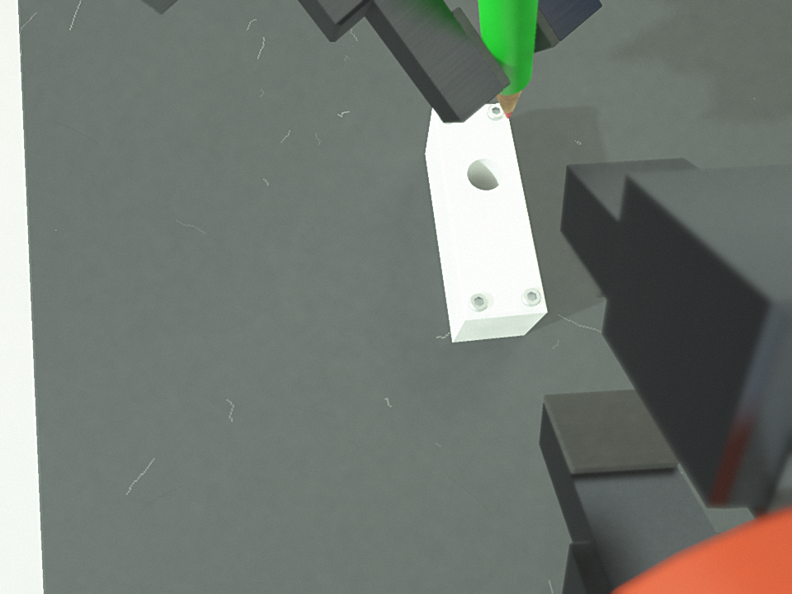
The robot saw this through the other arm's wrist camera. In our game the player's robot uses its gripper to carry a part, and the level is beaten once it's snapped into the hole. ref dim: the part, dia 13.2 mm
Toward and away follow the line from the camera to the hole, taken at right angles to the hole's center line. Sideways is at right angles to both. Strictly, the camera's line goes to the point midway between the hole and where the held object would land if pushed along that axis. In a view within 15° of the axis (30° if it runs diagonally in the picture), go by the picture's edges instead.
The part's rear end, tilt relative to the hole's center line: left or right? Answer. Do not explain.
left

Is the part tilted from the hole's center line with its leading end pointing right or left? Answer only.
right

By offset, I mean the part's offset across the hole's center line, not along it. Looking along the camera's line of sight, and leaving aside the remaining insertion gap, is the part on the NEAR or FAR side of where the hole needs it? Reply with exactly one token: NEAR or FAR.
FAR

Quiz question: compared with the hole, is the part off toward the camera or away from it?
Away from it

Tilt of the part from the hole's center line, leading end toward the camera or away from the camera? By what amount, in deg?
14 deg away

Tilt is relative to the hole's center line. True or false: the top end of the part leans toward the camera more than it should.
True
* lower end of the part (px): [508, 116]
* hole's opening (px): [484, 174]
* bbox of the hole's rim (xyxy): [466, 158, 503, 190]
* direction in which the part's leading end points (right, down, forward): [0.19, 0.13, 0.97]
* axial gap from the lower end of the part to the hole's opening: 37 mm
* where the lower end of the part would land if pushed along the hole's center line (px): [487, 173]
